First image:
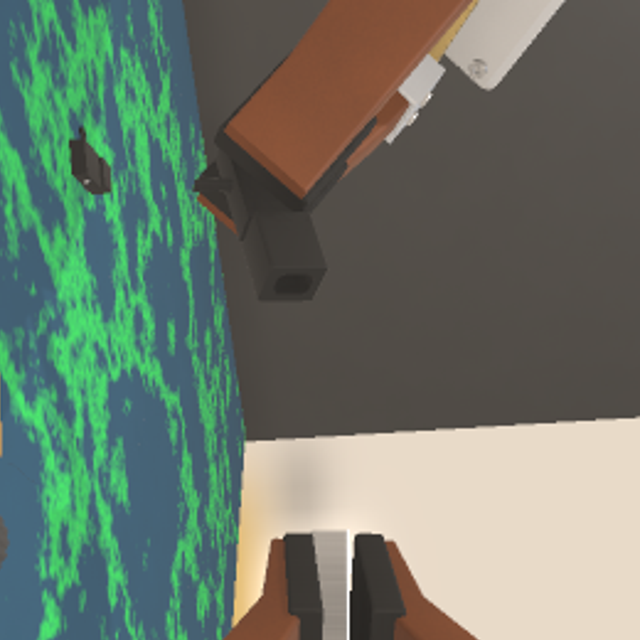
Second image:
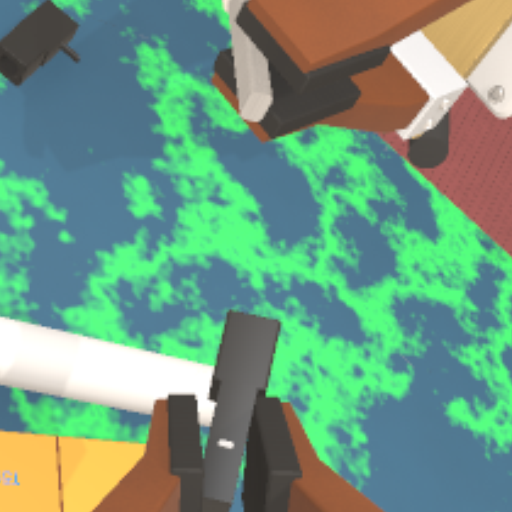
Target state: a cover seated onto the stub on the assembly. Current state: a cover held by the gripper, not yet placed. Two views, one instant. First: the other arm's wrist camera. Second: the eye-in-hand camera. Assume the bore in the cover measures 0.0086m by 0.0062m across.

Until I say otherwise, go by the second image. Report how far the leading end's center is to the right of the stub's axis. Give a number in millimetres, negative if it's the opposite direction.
-6.4

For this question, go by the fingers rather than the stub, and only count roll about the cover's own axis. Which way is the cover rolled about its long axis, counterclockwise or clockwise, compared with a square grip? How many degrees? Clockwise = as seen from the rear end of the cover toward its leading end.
counterclockwise, 1°

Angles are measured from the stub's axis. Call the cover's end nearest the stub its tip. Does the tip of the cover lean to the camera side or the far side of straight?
It leans to the camera side, by 7°.

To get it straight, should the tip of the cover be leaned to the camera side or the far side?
Lean it 7° to the far side.

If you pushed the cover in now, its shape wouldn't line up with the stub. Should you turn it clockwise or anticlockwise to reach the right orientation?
Turn it clockwise.

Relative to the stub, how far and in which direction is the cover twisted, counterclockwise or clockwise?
It's twisted 18° counterclockwise.

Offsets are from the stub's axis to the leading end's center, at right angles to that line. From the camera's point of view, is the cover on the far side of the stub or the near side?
The far side

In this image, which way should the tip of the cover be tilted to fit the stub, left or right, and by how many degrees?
Left, 17 degrees

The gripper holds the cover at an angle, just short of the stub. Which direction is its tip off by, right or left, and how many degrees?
Right, 17 degrees
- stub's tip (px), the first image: [329, 533]
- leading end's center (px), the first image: [293, 284]
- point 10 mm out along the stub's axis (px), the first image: [329, 485]
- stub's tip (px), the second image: [256, 107]
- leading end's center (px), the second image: [251, 328]
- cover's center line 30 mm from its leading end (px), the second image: [220, 464]
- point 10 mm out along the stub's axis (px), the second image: [260, 140]
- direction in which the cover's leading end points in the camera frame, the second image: [0.23, -0.94, 0.25]
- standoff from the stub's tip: 55.0 mm
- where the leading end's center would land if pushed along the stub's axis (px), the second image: [230, 129]
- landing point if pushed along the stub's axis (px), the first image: [291, 535]

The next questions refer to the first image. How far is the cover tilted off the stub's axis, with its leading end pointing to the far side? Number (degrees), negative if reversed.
-11

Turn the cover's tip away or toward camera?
away
